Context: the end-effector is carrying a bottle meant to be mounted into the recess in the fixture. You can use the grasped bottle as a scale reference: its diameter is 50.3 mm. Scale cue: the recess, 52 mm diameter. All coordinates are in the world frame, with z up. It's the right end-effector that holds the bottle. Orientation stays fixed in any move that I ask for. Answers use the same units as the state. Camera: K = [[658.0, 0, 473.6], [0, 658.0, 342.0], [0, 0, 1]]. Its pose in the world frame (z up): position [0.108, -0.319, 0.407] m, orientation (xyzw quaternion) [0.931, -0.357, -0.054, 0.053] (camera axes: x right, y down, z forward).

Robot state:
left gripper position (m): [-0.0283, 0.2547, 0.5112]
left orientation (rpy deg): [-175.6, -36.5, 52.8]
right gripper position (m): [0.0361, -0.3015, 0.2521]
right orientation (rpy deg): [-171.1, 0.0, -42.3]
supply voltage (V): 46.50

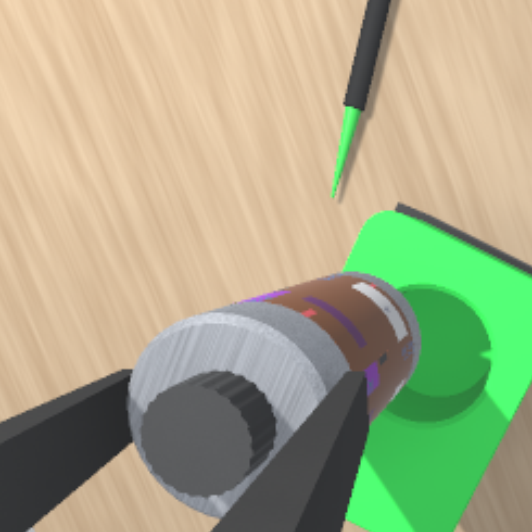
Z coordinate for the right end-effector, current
0.2521 m
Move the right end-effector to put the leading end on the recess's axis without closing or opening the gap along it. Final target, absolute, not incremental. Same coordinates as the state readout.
[0.0490, -0.3237, 0.2521]
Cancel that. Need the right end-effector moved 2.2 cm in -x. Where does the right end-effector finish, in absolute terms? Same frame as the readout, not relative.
[0.0141, -0.3015, 0.2521]
